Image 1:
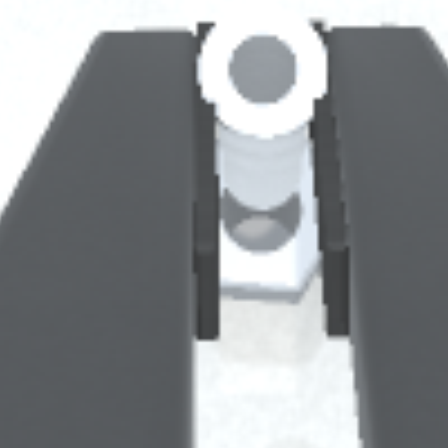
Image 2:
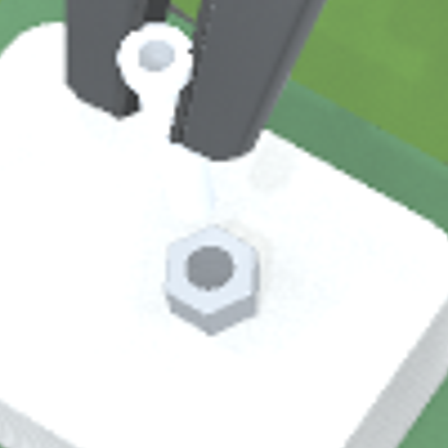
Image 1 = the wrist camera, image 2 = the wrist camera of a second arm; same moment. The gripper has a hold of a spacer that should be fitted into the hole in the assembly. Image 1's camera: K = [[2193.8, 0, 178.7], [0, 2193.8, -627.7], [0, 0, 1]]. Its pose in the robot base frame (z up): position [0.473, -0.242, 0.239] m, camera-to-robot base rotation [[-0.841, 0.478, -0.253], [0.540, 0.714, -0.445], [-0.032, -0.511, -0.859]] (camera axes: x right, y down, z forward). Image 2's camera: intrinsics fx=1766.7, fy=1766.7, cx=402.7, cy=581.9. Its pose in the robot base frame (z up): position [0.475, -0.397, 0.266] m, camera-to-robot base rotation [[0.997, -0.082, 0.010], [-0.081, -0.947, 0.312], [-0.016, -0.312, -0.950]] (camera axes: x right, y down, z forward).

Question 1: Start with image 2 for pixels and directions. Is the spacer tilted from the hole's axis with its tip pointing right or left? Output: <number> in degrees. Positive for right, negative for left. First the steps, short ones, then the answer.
Tip at (192, 200)
30 mm back along its center line: (159, 70)
If it were straight, that would be at (159, 70)
The difference has a component of 0.6 px left
At about 8.44 px/mm, that's 0.6 / 8.44 = 0.1 mm
Its back end leans asin(0.1 / 30) = 0° that way
Final answer: 0
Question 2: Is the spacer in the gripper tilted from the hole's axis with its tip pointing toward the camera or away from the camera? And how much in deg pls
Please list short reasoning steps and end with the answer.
Tip at (192, 200)
30 mm back along its center line: (159, 70)
If it were straight, that would be at (159, 70)
The difference has a component of 0.2 px away from the camera
At about 7.21 px/mm, that's 0.2 / 7.21 = 0.0 mm
Its back end leans asin(0.0 / 30) = 0° that way
Final answer: 0 deg
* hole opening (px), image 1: (260, 209)
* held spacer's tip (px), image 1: (261, 167)
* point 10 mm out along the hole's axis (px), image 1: (260, 187)
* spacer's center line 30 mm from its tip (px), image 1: (263, 79)
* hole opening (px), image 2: (209, 267)
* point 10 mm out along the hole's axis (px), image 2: (201, 233)
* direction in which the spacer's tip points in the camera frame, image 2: [0.02, 0.31, 0.95]
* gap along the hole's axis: 18.6 mm
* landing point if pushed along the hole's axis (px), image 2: (209, 267)
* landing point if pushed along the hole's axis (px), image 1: (261, 210)
